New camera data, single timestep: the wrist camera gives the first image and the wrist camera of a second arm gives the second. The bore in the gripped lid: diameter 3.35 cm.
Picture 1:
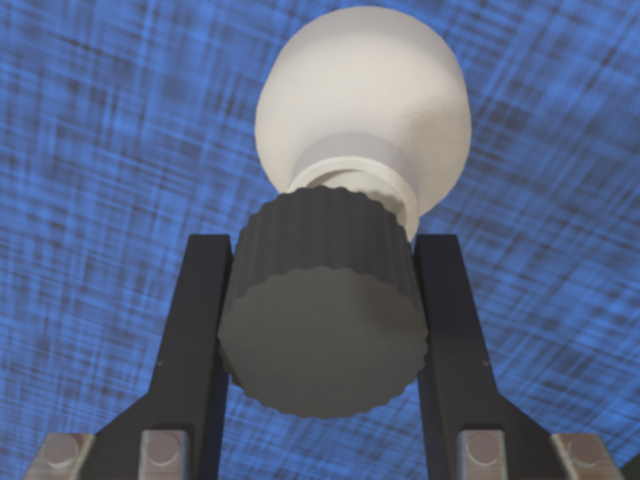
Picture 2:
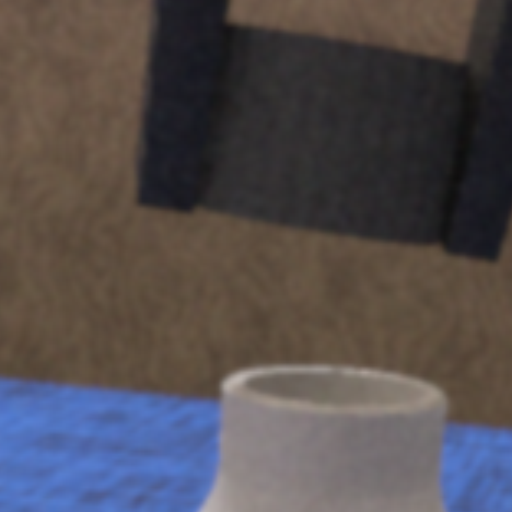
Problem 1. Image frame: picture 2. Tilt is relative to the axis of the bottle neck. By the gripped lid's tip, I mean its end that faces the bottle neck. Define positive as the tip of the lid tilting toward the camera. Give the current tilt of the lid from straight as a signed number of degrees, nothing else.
3
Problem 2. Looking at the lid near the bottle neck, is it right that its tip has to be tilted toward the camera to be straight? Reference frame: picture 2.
No
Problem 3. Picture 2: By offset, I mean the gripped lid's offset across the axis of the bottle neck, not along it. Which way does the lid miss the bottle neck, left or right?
left
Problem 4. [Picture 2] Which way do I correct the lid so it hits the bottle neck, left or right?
right
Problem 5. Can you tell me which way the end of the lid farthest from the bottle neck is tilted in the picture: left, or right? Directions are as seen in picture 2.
Right
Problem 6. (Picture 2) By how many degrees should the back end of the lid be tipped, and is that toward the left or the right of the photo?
6°, toward the left.
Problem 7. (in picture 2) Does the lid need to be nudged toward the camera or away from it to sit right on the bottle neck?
Toward it
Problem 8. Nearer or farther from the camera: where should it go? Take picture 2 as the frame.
nearer
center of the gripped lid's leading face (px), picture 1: [323, 261]
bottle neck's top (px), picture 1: [350, 217]
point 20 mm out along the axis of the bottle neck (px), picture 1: [343, 269]
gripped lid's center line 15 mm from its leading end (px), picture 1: [323, 308]
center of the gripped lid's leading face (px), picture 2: [313, 224]
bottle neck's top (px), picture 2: [334, 387]
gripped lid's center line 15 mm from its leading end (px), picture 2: [330, 121]
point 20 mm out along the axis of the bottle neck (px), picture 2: [343, 251]
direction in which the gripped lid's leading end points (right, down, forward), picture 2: [-0.16, 0.96, 0.22]
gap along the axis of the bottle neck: 2.3 cm
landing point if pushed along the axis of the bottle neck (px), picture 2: [303, 380]
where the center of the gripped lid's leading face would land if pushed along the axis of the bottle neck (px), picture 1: [333, 200]
